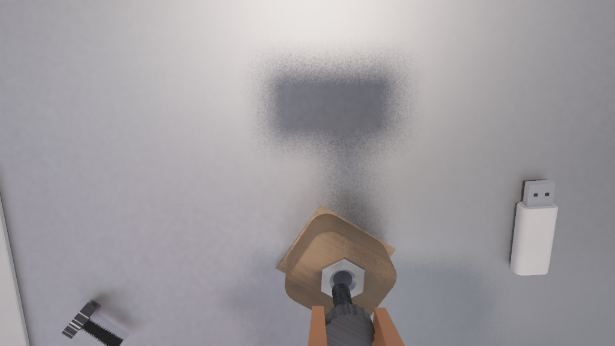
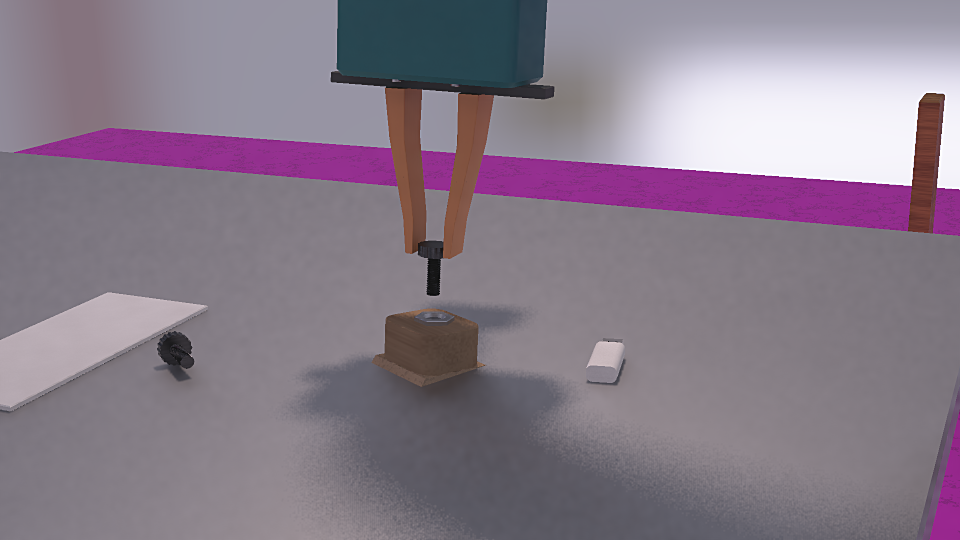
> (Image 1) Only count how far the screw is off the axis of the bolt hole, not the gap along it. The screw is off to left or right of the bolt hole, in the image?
Left
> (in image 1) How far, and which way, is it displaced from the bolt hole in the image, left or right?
1.8 mm left
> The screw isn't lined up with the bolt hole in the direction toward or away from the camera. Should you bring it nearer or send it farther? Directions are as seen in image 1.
Farther
